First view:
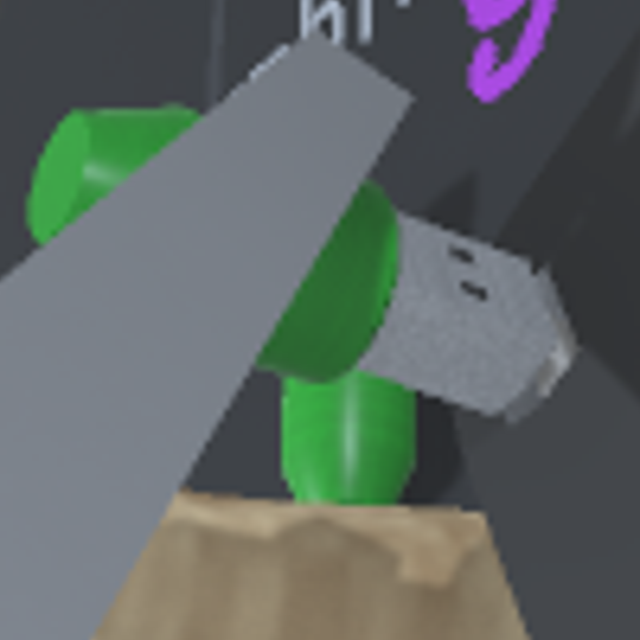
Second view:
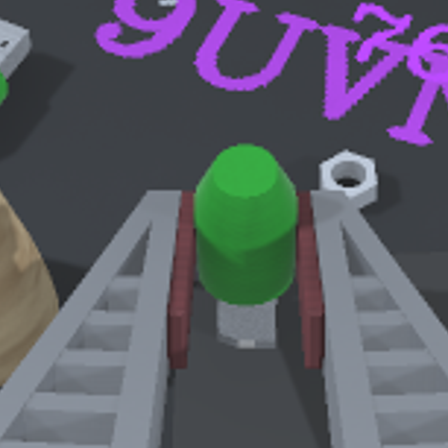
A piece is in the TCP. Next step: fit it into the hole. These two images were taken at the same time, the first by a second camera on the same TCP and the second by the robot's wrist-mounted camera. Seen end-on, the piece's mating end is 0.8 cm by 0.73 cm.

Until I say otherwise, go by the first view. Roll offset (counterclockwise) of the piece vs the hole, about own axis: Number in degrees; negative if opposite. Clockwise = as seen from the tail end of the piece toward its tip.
0

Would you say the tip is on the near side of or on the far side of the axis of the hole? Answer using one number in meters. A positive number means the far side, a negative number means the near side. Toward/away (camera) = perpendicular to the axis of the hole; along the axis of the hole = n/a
0.000

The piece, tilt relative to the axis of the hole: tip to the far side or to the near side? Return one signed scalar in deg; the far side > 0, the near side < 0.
-1

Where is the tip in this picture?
(515, 344)

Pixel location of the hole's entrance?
(529, 351)

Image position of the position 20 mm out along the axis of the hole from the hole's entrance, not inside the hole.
(248, 253)

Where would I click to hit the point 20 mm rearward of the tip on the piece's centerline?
(233, 242)

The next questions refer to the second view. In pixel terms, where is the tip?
(247, 317)

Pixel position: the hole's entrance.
(246, 321)

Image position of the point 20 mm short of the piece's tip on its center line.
(245, 229)

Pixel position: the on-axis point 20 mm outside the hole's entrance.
(245, 236)

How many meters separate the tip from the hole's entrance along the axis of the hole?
0.001 m

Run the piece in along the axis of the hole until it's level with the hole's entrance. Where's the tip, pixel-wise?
(247, 321)

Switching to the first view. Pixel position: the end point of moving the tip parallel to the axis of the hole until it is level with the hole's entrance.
(529, 349)
